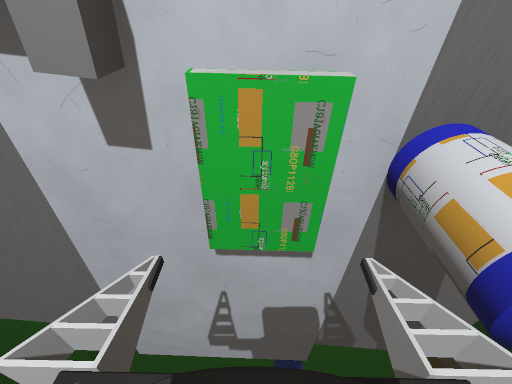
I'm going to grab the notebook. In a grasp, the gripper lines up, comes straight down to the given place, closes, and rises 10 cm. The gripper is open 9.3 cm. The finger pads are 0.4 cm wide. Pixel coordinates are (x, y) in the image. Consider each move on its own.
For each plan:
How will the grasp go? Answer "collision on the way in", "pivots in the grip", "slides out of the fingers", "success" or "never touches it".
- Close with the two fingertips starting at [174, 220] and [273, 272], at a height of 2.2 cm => never touches it
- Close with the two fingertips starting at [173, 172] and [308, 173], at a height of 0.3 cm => collision on the way in
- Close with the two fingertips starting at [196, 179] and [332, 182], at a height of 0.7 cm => success
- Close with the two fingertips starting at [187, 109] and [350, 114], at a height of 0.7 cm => success
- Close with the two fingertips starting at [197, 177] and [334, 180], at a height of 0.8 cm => success
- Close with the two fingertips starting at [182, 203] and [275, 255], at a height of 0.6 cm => slides out of the fingers
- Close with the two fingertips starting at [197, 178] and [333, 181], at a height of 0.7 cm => success
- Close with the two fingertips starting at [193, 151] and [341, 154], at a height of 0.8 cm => success
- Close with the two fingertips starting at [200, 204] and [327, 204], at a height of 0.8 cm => success
